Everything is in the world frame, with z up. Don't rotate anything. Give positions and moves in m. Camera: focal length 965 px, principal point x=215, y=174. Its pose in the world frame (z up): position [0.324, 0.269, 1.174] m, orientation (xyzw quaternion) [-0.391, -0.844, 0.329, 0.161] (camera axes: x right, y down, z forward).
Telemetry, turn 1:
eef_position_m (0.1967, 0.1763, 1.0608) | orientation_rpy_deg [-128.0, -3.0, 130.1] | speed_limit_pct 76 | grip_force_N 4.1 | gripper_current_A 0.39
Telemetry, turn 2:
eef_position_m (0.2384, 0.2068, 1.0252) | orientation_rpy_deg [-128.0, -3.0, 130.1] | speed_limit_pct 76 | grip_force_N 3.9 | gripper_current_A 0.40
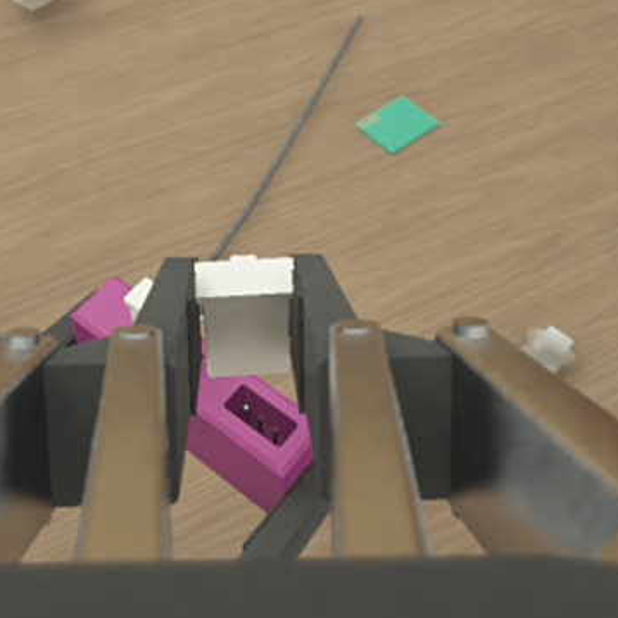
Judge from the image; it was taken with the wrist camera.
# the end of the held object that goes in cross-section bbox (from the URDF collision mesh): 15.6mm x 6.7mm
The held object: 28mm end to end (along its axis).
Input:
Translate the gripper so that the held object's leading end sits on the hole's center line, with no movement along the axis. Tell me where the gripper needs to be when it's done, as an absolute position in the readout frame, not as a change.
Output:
(0.2341, 0.2067, 1.0255)
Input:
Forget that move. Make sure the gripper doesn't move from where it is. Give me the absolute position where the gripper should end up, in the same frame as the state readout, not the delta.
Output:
(0.2384, 0.2068, 1.0252)
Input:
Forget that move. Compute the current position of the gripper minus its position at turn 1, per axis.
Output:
(0.0417, 0.0305, -0.0356)
